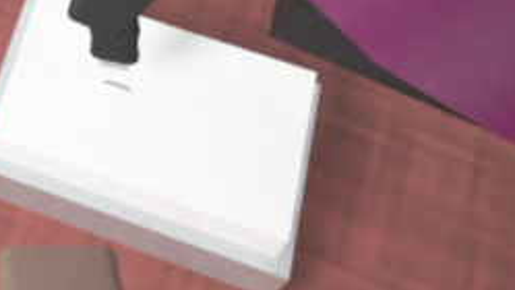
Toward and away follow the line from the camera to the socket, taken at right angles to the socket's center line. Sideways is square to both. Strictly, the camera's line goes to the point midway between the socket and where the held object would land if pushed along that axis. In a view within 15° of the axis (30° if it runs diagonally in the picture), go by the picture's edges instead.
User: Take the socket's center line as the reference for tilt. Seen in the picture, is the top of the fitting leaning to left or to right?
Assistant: left
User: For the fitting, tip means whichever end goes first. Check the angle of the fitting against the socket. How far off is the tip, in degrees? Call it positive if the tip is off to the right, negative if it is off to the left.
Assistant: +8°
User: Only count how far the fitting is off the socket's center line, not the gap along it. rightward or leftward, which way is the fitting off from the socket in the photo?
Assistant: leftward
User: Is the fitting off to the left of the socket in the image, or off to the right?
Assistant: It's off to the left.
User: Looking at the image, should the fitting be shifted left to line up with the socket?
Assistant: No
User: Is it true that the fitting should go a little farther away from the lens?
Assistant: Yes
